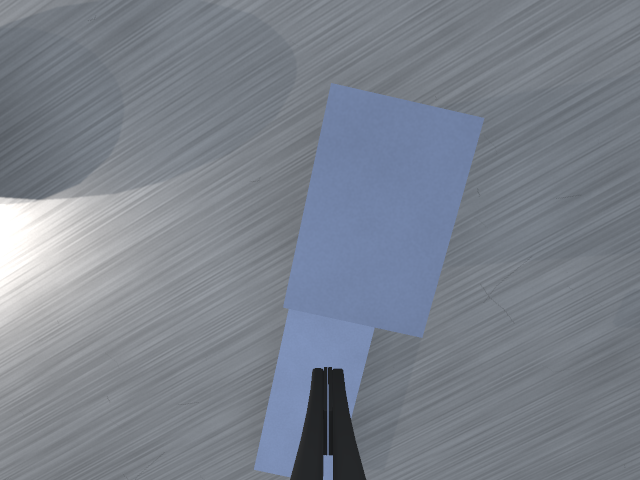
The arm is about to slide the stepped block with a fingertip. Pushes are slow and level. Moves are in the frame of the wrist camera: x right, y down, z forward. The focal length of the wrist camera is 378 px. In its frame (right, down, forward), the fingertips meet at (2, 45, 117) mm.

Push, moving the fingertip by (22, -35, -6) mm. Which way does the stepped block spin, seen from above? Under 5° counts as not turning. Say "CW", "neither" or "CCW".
CCW

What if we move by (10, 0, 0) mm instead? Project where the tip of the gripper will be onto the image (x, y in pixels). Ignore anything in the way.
(361, 387)

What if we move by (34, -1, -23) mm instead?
(466, 418)

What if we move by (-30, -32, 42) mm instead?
(253, 271)
